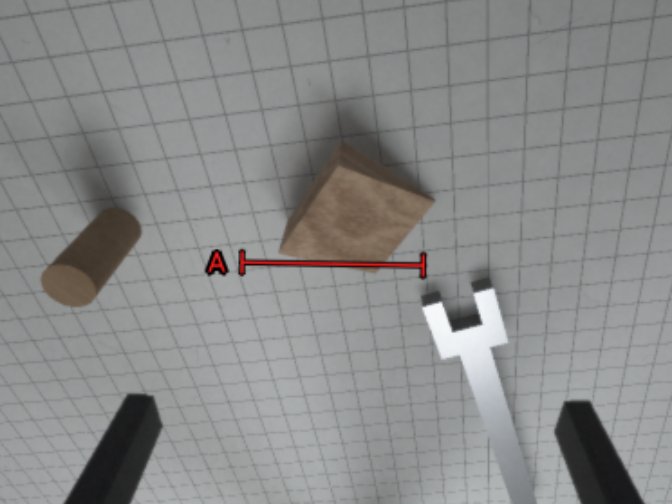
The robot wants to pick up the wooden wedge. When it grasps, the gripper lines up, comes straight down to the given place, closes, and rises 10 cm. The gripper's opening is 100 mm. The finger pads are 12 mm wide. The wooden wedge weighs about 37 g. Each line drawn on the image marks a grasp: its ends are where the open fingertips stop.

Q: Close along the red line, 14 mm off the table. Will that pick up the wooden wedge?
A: No.
